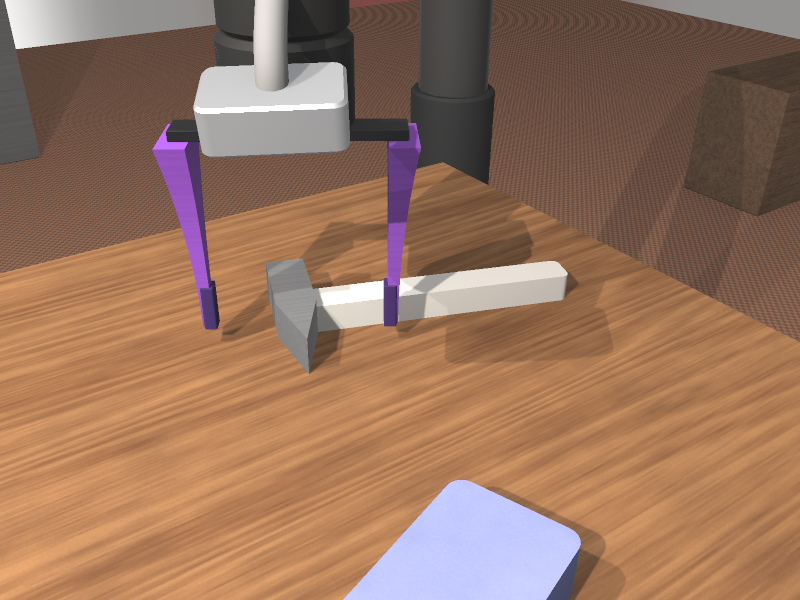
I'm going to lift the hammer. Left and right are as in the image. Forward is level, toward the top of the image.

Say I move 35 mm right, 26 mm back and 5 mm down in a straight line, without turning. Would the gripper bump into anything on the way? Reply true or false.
false
